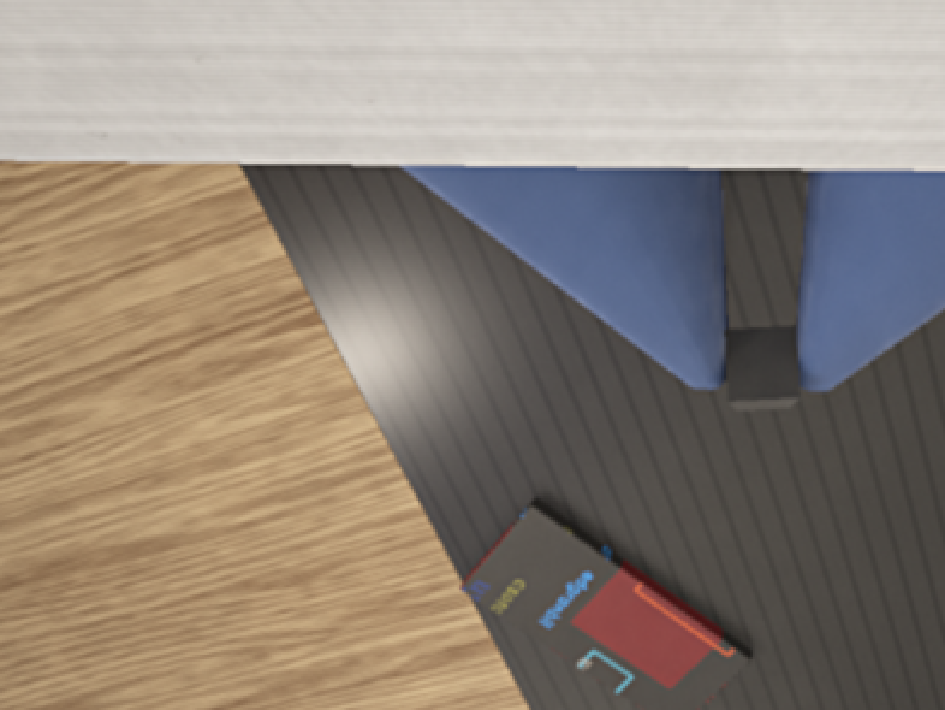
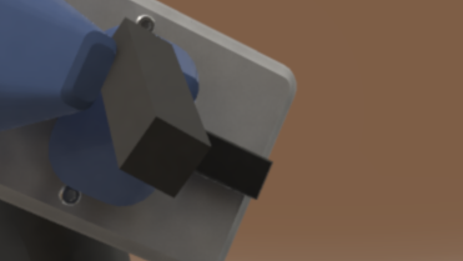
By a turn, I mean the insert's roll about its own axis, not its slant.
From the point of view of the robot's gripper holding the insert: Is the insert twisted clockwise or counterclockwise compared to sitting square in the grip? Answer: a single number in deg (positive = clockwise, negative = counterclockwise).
-4
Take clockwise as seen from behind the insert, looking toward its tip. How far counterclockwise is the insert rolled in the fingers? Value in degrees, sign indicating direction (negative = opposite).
4
